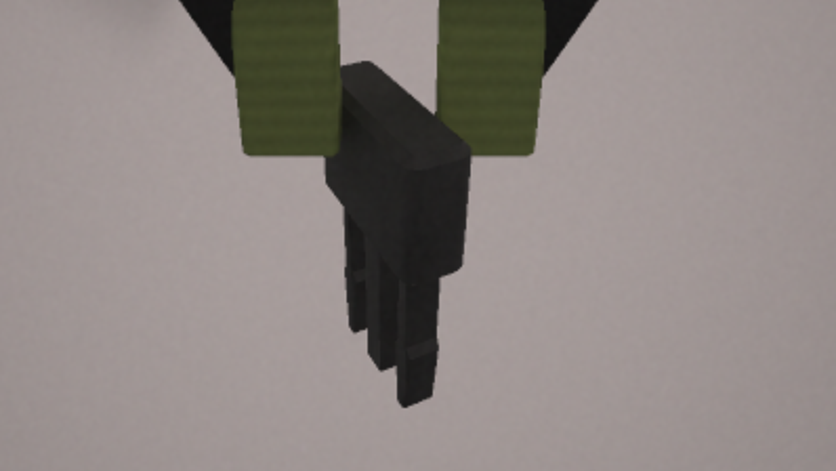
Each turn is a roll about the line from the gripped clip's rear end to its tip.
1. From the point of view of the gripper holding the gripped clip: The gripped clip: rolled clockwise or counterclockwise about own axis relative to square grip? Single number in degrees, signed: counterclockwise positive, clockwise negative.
27
